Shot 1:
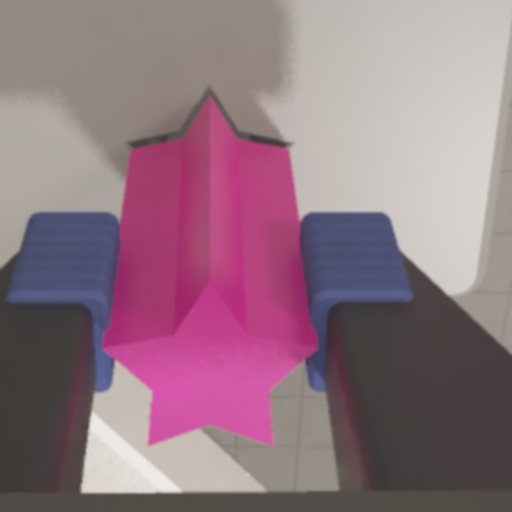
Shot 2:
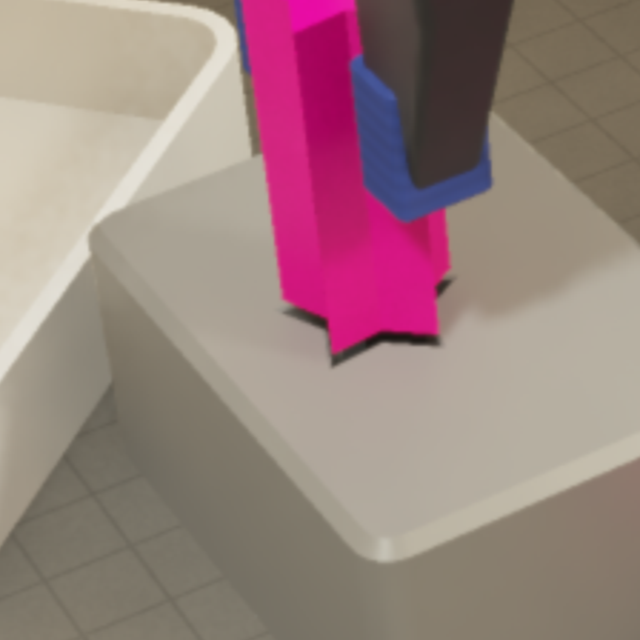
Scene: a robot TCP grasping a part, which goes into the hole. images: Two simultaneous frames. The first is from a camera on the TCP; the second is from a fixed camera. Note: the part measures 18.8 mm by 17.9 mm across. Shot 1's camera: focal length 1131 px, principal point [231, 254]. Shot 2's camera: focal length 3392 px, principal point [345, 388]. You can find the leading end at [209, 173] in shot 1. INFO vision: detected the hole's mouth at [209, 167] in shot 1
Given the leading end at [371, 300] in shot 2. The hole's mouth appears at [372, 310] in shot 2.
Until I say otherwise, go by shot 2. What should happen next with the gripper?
It's lined up and straight, so push it straight in.
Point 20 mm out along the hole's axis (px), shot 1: [209, 251]
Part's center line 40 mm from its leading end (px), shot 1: [210, 373]
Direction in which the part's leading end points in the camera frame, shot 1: [-0.02, -0.51, 0.86]
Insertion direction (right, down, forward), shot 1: [-0.02, -0.51, 0.86]
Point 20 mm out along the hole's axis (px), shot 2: [355, 159]
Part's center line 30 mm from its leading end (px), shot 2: [345, 68]
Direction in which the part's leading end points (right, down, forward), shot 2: [0.09, 0.78, 0.62]
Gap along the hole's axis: 1.4 mm
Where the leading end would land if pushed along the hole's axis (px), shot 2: [373, 310]
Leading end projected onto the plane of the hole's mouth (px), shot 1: [209, 167]
